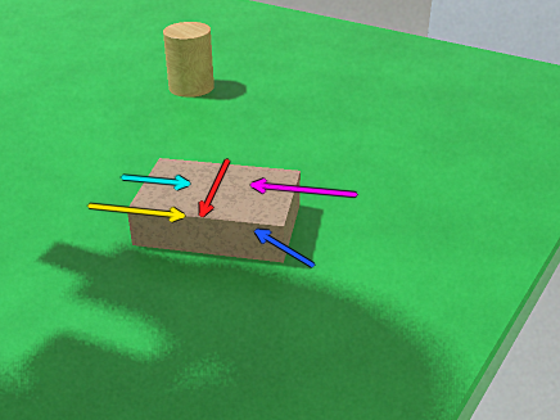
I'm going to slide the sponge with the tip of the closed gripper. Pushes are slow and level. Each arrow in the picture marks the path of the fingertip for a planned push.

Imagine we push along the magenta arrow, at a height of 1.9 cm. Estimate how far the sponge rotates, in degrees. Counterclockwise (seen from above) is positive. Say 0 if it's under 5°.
11
